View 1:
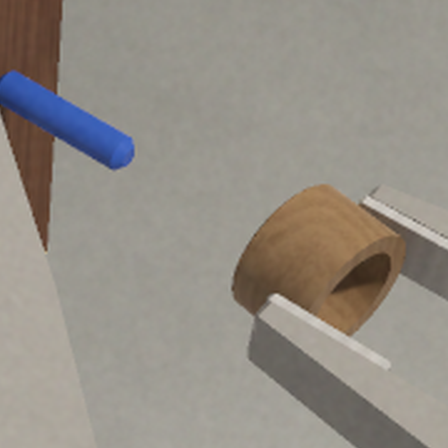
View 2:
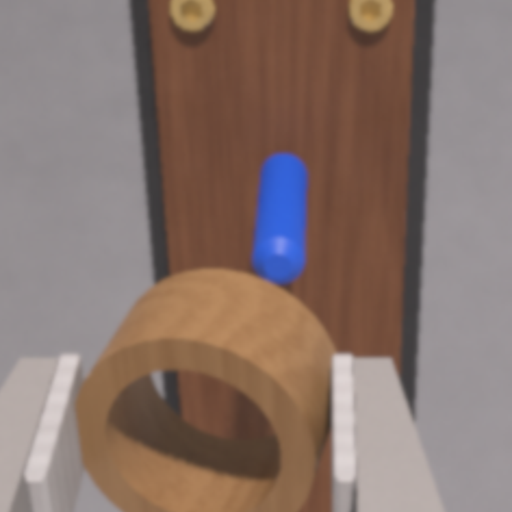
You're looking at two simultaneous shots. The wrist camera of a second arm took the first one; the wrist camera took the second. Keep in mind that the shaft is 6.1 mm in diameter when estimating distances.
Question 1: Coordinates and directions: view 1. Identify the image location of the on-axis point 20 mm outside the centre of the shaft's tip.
(232, 218)

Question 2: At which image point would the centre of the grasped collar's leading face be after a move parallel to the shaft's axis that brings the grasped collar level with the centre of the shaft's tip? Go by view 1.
(117, 147)

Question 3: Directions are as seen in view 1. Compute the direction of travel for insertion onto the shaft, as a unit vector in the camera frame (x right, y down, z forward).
[-0.74, -0.47, 0.48]

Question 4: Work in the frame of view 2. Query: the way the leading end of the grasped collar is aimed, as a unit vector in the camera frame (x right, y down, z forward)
[0.19, -0.57, 0.80]

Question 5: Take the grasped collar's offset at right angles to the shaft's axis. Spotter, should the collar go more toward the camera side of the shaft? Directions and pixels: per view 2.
No

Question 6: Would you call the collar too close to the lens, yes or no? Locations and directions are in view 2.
Yes

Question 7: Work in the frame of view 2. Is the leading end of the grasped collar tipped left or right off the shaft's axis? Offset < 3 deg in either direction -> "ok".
Right

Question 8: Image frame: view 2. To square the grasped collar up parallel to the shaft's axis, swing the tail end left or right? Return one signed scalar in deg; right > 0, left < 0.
11

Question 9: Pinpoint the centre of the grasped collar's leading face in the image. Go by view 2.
(229, 371)

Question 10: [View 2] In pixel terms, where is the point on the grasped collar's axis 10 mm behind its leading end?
(201, 428)

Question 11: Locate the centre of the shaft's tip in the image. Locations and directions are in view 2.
(278, 266)

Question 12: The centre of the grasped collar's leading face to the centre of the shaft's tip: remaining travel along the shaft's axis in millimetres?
30.8 mm

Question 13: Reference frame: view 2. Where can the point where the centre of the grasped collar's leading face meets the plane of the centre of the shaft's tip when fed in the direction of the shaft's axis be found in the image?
(245, 227)

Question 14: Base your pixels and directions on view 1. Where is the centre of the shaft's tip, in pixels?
(128, 158)

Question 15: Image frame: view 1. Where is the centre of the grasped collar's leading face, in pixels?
(284, 244)

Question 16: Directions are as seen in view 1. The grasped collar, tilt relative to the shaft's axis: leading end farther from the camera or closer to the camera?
Farther

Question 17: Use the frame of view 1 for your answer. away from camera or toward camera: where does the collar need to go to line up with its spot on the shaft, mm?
away from camera, 6.3 mm

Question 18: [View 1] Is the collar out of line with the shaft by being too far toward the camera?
Yes
